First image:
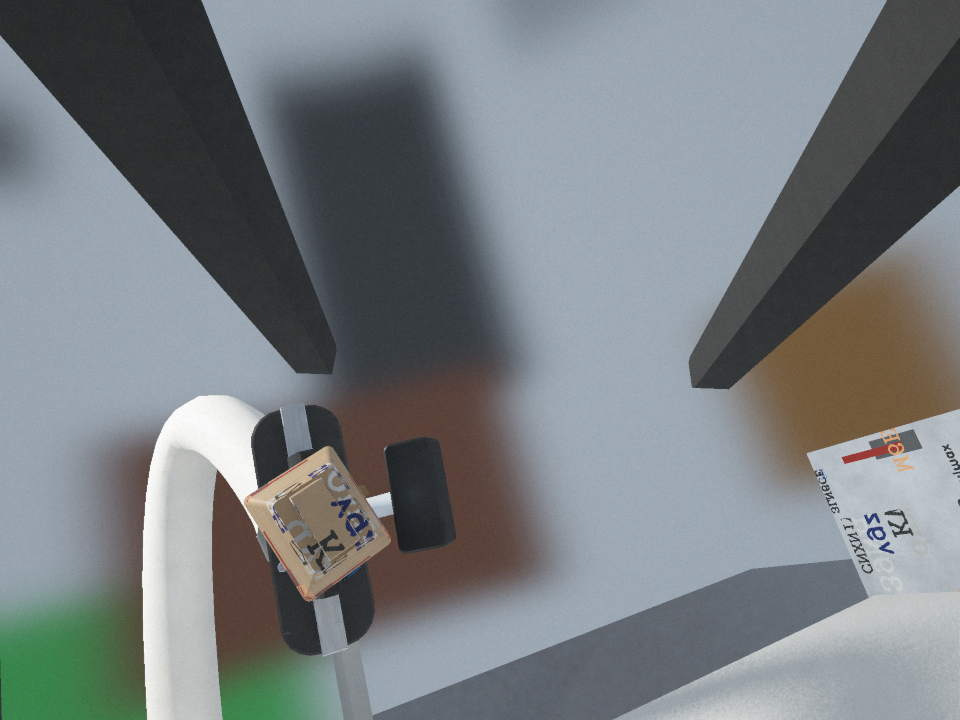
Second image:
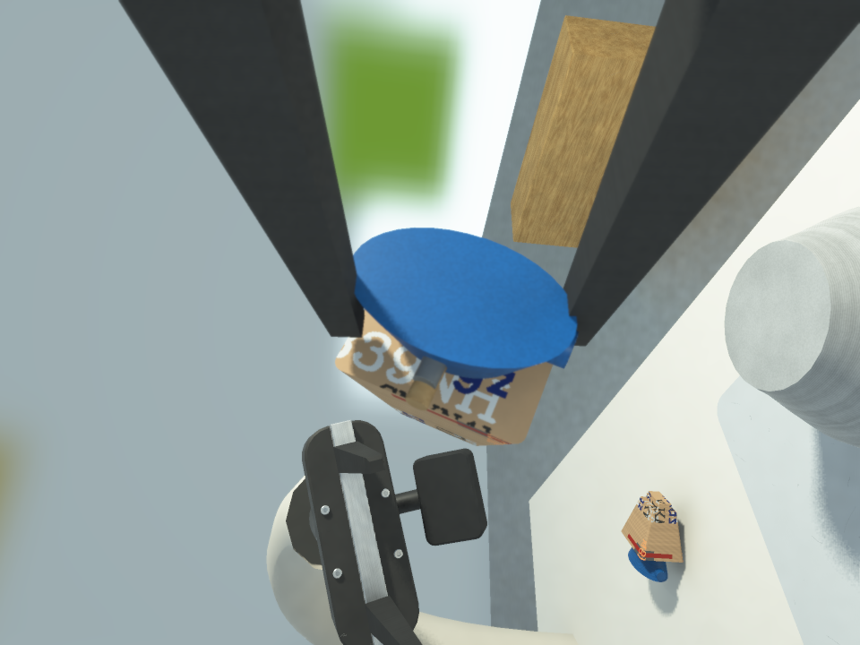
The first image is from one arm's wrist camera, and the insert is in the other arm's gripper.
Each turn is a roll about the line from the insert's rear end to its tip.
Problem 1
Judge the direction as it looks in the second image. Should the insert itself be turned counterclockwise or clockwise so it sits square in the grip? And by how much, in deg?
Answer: counterclockwise, 22°
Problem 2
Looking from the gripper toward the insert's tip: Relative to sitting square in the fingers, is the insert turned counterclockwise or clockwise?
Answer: clockwise
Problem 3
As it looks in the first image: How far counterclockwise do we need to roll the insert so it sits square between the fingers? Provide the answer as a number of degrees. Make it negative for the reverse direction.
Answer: -22
